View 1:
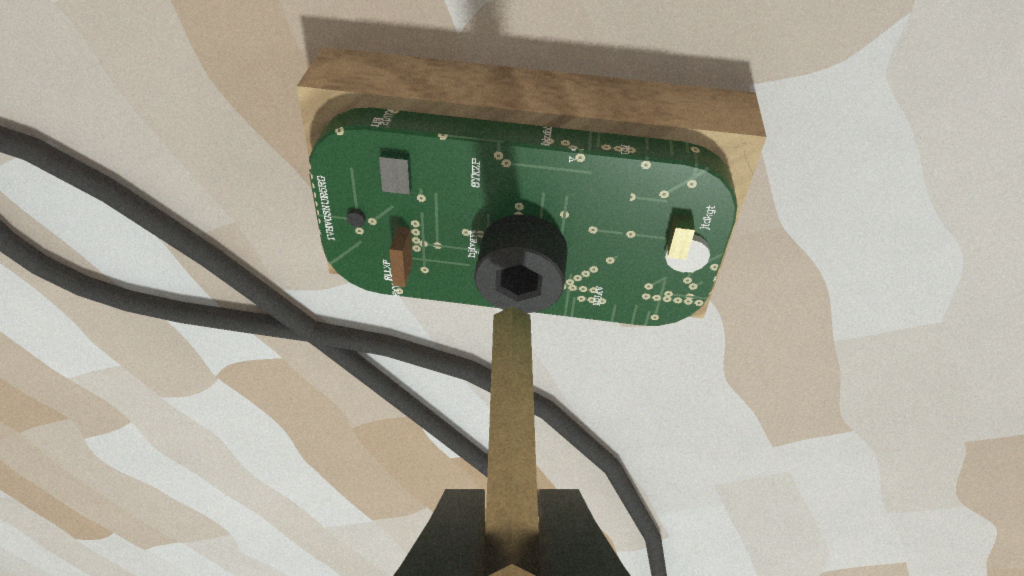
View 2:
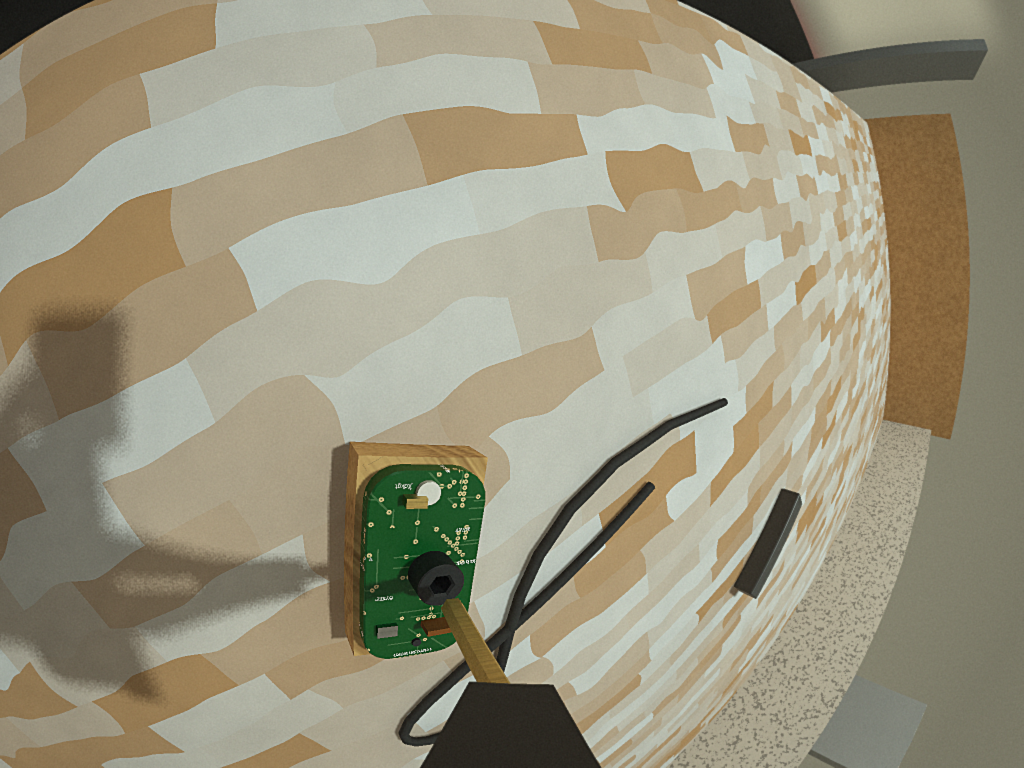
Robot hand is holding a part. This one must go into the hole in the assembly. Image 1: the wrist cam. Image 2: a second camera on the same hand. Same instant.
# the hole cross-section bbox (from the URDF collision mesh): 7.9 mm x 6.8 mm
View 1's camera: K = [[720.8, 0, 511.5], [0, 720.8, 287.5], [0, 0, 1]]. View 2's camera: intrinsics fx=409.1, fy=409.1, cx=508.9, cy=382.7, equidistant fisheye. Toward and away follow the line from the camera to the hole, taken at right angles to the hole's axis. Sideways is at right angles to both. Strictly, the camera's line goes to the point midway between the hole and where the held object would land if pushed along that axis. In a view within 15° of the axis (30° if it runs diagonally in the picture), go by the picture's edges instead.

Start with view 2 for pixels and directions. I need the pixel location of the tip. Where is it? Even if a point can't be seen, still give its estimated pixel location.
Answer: (452, 606)

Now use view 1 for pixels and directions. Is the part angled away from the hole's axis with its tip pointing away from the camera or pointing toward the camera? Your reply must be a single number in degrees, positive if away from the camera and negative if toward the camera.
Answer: 11.5

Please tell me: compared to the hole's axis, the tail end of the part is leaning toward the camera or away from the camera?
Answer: toward

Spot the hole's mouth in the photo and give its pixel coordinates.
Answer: (518, 283)

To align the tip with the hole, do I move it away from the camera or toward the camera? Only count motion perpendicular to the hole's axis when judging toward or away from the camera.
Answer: away

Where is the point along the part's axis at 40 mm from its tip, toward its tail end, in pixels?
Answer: (512, 515)

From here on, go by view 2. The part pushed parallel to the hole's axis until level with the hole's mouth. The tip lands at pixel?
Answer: (437, 586)

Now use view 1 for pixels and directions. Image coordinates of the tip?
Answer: (512, 321)

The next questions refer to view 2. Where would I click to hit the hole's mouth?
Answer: (441, 586)

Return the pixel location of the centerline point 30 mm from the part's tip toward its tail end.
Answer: (484, 666)

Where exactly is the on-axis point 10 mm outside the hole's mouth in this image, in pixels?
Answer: (455, 603)

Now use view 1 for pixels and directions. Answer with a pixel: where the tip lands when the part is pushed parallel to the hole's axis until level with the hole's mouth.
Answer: (519, 277)

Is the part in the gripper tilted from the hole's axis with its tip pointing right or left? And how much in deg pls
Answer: left, 5.5°

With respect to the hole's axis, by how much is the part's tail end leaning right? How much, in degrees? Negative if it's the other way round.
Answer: 5.5

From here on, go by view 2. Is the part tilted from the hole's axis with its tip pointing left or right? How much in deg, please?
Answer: right, 5.7°

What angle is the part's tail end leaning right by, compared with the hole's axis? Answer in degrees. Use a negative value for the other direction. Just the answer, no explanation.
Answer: -5.7
